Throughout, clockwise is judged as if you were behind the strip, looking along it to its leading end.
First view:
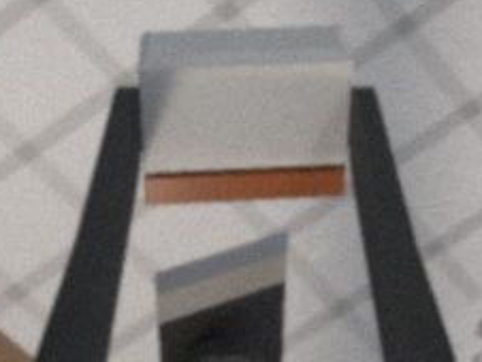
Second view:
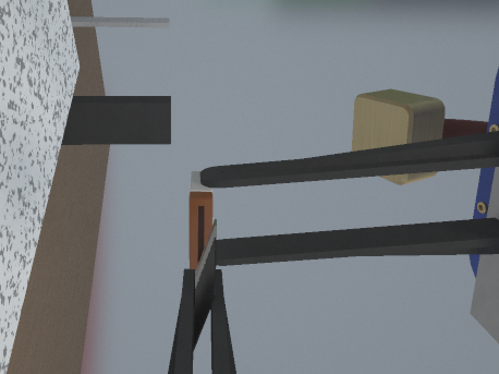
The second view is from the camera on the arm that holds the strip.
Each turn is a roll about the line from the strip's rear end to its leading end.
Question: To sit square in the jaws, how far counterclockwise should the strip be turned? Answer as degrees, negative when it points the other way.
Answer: 17
